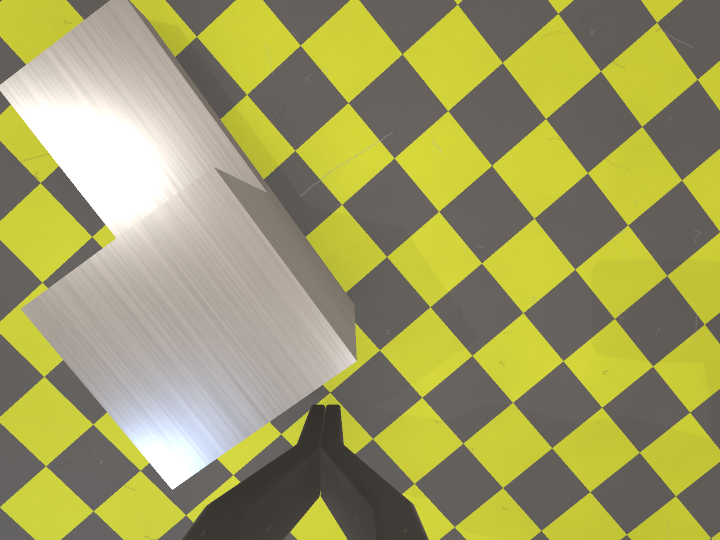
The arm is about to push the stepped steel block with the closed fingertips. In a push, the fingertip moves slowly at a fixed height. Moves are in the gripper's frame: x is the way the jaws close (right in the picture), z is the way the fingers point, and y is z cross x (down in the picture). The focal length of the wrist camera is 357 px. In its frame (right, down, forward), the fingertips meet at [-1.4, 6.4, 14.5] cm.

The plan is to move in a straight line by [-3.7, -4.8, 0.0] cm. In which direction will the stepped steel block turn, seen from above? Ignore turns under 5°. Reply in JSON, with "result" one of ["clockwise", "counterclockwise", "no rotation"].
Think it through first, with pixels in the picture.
The push goes from [325, 428] to [230, 312].
In the picture, it goes mostly up.
The center of mass is at [211, 258]. Projected to the push's height, it's at [231, 255].
The push's line passes left of the center of mass.
Pushing up, left of the center of mass, turns it clockwise.
Answer: {"result": "clockwise"}
